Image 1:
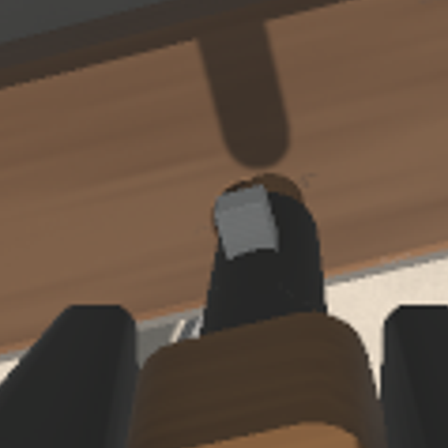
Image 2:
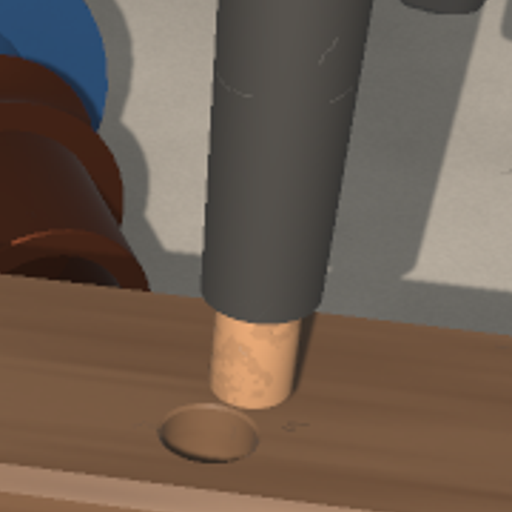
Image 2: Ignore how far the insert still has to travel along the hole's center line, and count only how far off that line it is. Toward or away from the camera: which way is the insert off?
Away from the camera
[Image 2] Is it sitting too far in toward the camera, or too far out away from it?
Too far out away from it
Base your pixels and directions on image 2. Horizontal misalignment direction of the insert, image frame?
right
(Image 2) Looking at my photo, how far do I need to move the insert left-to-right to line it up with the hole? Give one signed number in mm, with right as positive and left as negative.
-3 mm
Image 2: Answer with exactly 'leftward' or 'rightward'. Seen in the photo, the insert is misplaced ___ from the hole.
rightward
